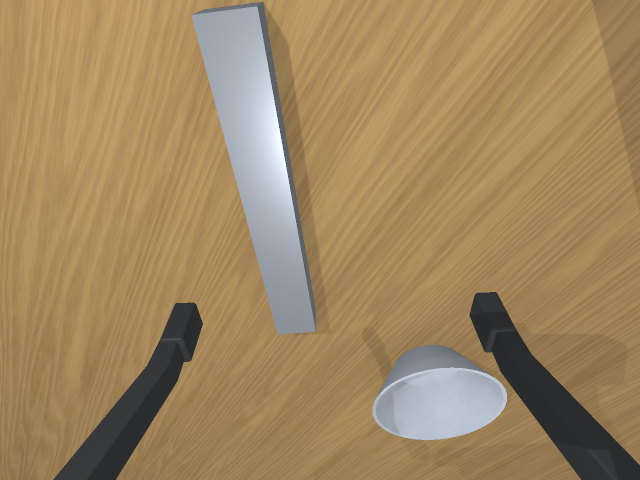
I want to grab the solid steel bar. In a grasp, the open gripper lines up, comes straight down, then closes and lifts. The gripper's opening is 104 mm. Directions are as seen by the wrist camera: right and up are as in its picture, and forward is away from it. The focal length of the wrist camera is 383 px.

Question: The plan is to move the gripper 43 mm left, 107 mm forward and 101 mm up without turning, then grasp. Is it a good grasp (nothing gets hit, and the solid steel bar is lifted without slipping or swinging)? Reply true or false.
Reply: false
